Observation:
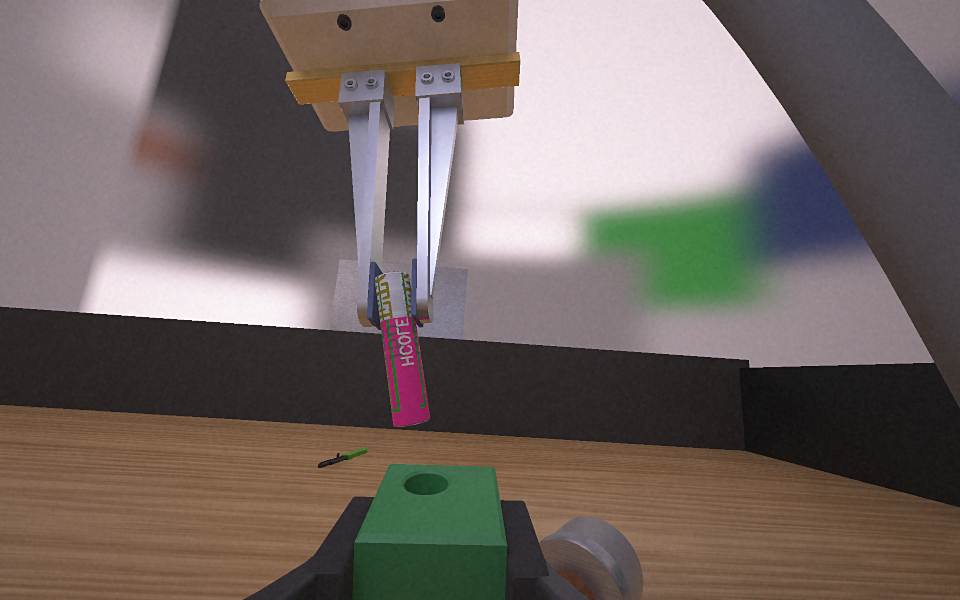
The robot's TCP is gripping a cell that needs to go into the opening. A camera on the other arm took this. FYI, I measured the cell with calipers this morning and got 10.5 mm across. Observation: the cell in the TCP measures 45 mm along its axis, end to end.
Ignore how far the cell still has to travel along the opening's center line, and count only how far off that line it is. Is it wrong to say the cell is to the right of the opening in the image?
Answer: Yes
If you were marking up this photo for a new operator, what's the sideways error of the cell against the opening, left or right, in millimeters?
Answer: Left, 4.5 mm
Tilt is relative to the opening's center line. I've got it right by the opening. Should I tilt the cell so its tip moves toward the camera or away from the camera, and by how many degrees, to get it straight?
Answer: Tip away from the camera, 14°
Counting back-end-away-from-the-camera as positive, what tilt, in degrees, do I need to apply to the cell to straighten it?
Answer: -14 degrees
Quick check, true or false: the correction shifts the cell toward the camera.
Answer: True
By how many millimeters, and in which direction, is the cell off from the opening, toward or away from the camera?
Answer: 9.1 mm away from the camera
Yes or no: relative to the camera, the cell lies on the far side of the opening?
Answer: Yes
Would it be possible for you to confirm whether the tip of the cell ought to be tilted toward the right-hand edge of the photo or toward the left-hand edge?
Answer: It ought to be tilted toward the left-hand edge.
